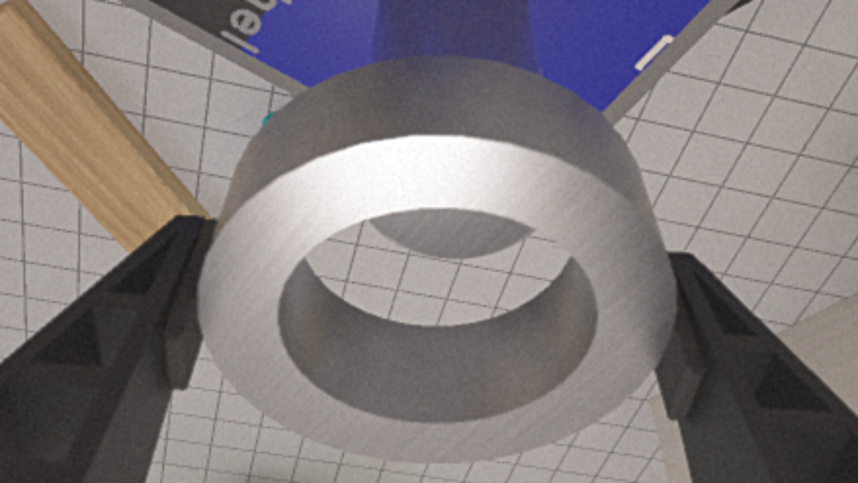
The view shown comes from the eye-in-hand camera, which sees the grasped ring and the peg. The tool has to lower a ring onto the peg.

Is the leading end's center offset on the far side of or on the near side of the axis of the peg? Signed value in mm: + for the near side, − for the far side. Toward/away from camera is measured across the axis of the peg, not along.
+0.7

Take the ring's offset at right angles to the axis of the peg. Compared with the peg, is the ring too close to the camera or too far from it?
Too close

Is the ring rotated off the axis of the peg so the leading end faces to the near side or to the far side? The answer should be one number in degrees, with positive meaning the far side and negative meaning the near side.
0

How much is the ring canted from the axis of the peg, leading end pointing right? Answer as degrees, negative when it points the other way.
0

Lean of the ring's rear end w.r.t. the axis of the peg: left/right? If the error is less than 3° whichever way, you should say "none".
none
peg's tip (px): [457, 194]
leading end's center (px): [437, 231]
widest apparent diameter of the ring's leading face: 418 px
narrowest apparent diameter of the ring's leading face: 310 px
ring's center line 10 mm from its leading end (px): [438, 312]
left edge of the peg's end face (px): [368, 195]
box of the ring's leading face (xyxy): [228, 54, 645, 365]
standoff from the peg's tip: 6.3 mm
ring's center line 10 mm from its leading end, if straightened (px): [437, 311]
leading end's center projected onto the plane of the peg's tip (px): [438, 189]
